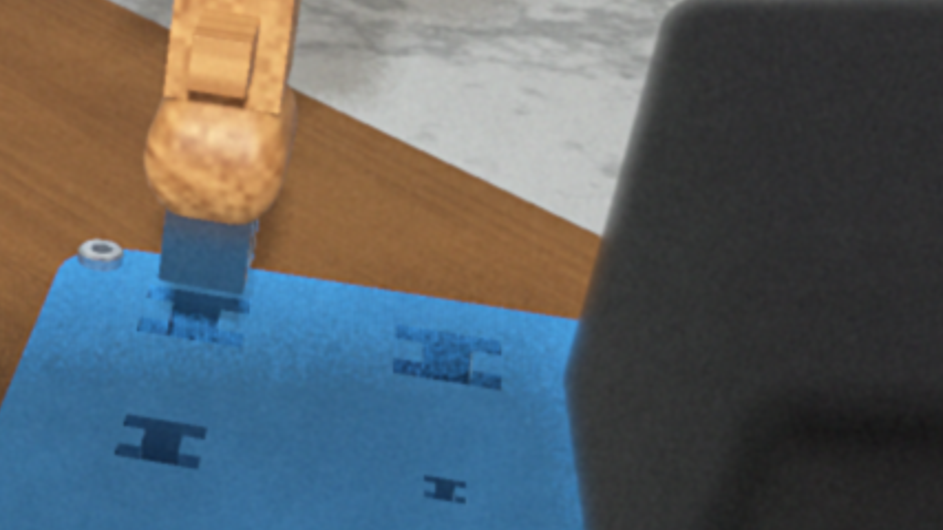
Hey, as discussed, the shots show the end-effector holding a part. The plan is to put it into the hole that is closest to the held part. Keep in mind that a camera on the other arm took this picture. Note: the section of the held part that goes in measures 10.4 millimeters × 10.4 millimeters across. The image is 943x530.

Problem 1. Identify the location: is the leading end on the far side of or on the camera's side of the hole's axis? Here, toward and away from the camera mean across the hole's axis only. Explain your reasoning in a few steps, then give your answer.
Leading end at [206, 269], hole at [161, 441]
Gap along the axis ≈ 26.3 mm
Pushed straight in, it lands at [183, 454]
Its miss has a component of 10.8 px towards the camera
Scale that way ≈ 4.05 px/mm
Offset = 10.8 / 4.05 = 2.7 mm
Answer: camera's side
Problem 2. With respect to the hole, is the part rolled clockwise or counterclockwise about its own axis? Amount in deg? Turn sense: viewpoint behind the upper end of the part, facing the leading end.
clockwise, 1 deg
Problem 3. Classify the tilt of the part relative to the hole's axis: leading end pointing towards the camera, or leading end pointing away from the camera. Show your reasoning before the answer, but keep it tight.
Leading end at [206, 269]
30 mm back along its center line: [234, 42]
If it were straight, that would be at [234, 39]
The difference has a component of 3.0 px towards the camera
At about 2.87 px/mm, that's 3.0 / 2.87 = 1.0 mm
Its upper end leans asin(1.0 / 30) = 2° that way, so its leading end points away from the camera
Answer: away
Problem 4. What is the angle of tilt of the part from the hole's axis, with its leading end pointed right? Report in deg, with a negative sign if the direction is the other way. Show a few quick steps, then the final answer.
Leading end at [206, 269]
30 mm back along its center line: [234, 42]
If it were straight, that would be at [234, 39]
The difference has a component of 0.2 px left
At about 8.58 px/mm, that's 0.2 / 8.58 = 0.0 mm
Its upper end leans asin(0.0 / 30) = 0° that way
Answer: 0
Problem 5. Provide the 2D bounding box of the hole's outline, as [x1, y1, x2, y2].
[115, 414, 206, 468]
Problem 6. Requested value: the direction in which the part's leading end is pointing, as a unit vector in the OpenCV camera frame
[-0.08, 0.91, 0.40]
